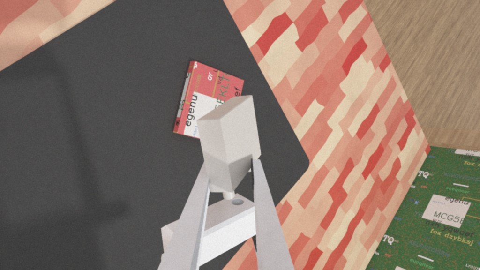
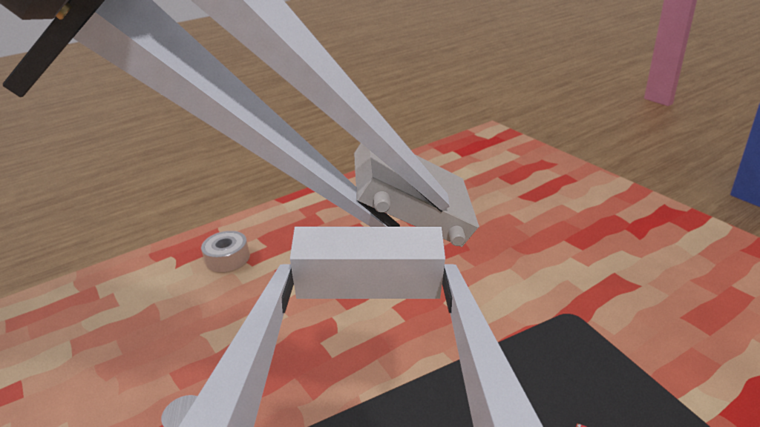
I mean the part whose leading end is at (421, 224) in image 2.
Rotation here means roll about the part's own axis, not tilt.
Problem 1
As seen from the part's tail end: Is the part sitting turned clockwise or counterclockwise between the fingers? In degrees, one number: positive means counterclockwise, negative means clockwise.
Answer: -19.2
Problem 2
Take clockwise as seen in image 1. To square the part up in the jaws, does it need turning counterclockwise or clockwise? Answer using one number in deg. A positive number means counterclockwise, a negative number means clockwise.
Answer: 19.2
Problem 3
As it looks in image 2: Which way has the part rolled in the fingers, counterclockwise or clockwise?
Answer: Counterclockwise
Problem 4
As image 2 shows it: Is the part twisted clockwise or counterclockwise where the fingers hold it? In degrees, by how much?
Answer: 19.2° counterclockwise
